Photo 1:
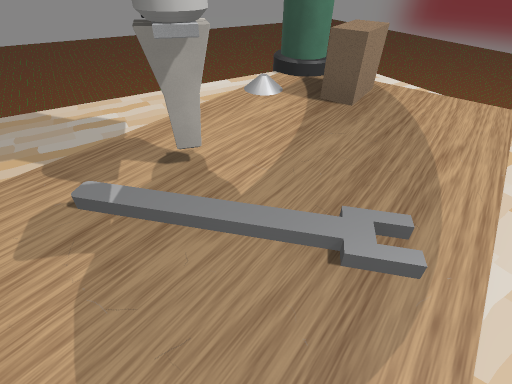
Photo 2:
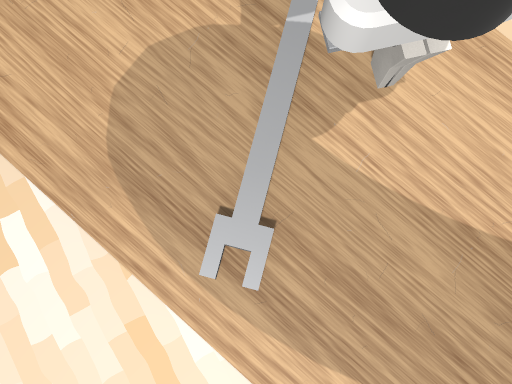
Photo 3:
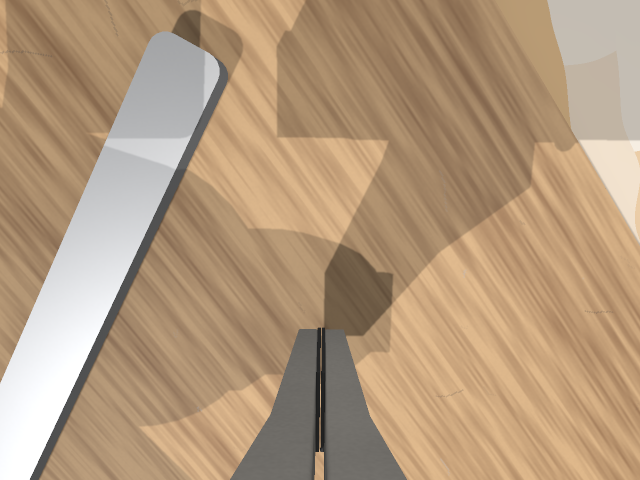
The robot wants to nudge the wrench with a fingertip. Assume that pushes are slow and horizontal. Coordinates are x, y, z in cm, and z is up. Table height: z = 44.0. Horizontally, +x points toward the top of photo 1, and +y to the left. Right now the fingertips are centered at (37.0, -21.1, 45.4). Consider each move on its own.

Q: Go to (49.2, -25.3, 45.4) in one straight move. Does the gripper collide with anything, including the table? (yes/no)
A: no

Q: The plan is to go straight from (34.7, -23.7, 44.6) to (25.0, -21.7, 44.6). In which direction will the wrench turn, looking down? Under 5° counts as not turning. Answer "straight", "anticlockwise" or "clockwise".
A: anticlockwise

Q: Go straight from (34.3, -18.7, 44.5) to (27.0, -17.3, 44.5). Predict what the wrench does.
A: It slides, and turns counterclockwise by about 25° (seen from above).

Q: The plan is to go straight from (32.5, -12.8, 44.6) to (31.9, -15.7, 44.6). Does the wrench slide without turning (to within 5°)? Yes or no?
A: Yes

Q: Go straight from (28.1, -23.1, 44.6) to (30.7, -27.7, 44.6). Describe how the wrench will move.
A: It slides along with almost no turn.

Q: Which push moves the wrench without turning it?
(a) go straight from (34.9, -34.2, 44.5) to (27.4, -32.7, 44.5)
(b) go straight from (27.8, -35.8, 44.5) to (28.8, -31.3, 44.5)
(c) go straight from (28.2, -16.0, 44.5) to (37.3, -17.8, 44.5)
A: (b)
